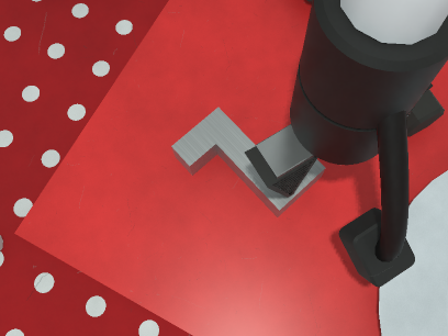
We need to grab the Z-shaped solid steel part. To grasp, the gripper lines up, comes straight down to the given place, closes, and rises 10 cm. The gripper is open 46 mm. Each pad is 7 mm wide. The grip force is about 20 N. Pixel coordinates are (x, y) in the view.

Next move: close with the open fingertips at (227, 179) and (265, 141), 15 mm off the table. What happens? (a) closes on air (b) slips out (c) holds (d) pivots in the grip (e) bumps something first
c
